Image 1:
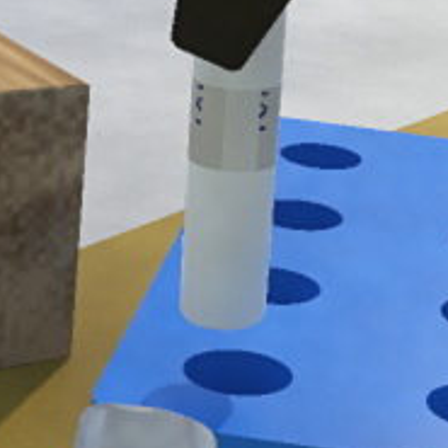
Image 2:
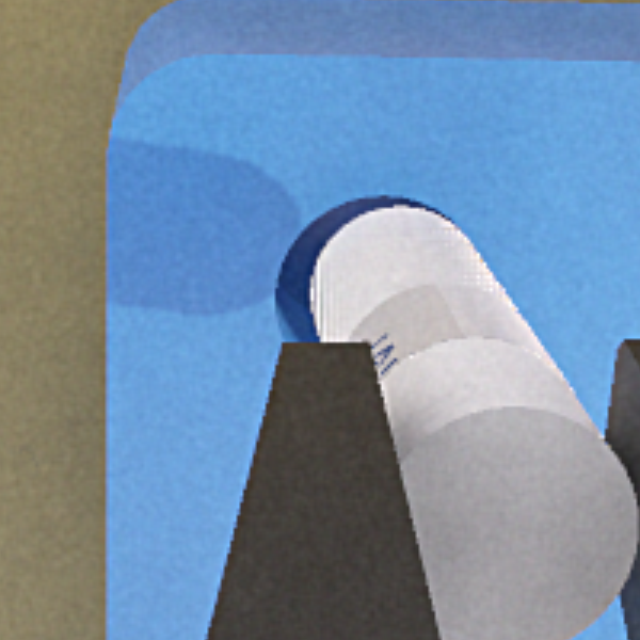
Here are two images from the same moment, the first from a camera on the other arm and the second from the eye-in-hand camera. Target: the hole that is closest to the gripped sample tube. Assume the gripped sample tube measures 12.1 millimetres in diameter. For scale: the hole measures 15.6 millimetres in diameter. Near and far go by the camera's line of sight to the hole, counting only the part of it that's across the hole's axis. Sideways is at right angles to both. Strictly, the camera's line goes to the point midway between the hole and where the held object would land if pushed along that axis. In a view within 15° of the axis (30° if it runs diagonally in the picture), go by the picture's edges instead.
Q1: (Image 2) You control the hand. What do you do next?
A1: Shift the gripped sample tube 1 mm left and 3 mm away from the camera. Then push it straight in.
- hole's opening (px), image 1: (237, 372)
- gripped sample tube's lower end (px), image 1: (222, 315)
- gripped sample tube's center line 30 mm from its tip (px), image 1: (235, 109)
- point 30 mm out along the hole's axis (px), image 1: (257, 171)
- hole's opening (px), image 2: (381, 299)
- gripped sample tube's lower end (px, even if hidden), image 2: (397, 289)
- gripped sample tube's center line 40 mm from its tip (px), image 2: (487, 487)
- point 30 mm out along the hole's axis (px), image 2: (432, 439)
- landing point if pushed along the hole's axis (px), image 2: (385, 259)
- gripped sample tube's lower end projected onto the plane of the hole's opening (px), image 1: (217, 368)

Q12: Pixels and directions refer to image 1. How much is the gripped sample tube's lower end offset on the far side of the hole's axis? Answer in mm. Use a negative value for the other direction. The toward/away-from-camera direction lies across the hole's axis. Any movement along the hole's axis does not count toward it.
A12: 1
